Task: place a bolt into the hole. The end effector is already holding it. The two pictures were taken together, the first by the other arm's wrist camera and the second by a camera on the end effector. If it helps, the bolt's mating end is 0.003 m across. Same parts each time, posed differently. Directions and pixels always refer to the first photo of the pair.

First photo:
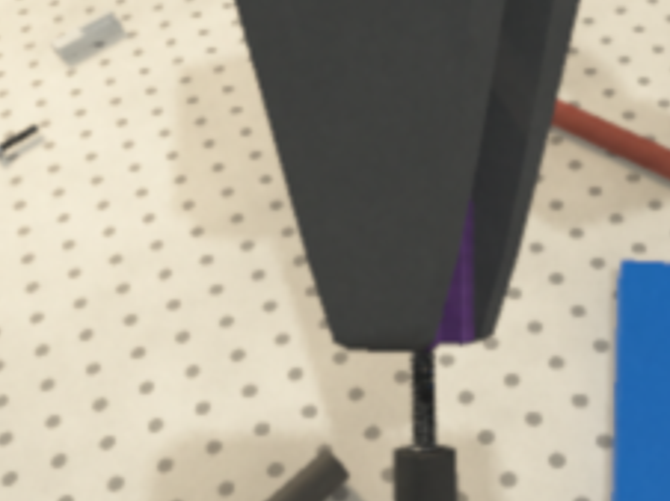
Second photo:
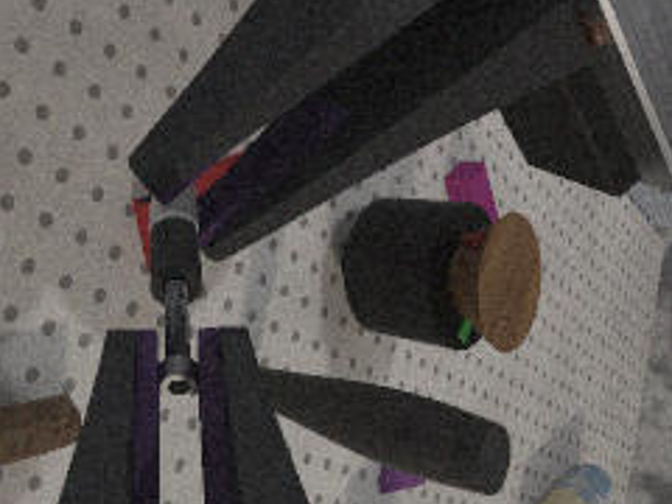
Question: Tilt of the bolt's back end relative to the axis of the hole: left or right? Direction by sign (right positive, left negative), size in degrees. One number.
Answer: 0.0
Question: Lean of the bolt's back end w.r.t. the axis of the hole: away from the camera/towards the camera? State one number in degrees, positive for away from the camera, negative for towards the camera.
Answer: 0.0
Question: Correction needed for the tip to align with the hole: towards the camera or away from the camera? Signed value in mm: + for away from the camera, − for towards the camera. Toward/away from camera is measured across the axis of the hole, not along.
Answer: 0.0
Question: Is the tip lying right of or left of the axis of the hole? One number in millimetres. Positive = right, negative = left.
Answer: 0.0
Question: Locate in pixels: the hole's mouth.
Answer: [424, 450]
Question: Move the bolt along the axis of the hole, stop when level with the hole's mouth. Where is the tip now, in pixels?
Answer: [424, 450]
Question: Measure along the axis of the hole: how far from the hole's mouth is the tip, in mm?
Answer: 0.1 mm

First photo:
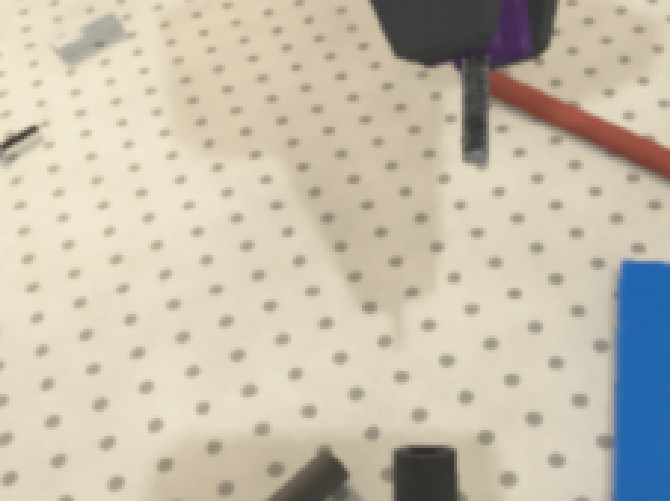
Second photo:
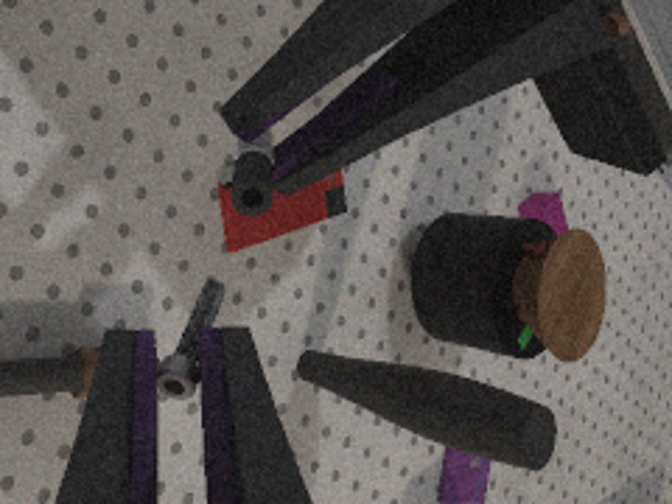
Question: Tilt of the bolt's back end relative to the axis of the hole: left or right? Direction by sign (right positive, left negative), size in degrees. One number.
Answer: 1.2
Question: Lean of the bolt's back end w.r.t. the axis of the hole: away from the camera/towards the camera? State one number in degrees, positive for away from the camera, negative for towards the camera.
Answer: 13.5
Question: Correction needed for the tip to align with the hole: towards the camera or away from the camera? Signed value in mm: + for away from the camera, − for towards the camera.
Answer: -1.4
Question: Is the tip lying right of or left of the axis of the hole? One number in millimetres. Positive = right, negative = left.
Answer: 5.8
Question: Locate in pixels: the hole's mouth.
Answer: [424, 450]
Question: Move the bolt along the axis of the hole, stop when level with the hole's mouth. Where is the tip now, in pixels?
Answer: [478, 447]
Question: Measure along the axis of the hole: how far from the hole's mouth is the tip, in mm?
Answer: 30.2 mm
